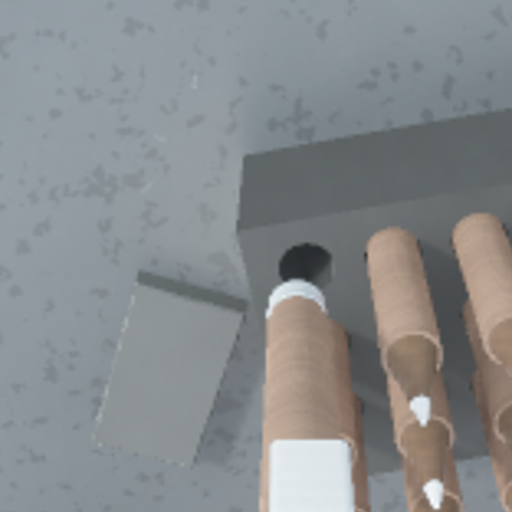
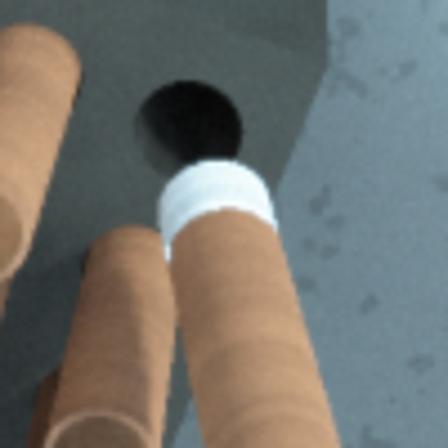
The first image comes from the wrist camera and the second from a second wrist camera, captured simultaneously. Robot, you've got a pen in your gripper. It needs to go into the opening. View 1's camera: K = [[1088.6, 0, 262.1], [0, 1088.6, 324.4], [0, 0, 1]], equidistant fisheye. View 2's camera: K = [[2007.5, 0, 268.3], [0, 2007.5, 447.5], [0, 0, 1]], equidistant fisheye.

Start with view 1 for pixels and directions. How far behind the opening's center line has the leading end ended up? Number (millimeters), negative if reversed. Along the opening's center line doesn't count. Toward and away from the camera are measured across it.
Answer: -3
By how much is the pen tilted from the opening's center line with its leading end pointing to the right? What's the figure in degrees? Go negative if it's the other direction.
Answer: 0
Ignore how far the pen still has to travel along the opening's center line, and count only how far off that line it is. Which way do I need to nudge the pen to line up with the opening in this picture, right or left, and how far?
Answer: Right, 2 mm
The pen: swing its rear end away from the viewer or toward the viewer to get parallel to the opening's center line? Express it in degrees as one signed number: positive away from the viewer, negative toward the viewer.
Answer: 11
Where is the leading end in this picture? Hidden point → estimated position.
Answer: (296, 306)
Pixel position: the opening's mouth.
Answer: (306, 268)
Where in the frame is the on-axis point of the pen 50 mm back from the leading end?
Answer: (300, 426)
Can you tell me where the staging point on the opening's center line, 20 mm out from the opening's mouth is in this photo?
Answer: (308, 321)
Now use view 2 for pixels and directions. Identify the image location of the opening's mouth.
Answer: (188, 131)
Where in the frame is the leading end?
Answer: (212, 204)
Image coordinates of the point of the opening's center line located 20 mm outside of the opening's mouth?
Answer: (176, 213)
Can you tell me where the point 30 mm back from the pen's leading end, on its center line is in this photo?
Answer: (258, 393)
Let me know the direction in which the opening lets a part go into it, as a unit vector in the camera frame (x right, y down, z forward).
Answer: [0.02, -0.51, 0.86]
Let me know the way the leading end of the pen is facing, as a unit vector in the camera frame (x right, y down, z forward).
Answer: [-0.14, -0.59, 0.79]
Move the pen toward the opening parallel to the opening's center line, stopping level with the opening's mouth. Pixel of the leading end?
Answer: (220, 127)
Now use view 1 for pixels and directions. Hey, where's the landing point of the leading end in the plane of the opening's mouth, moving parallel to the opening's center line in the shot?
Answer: (296, 257)
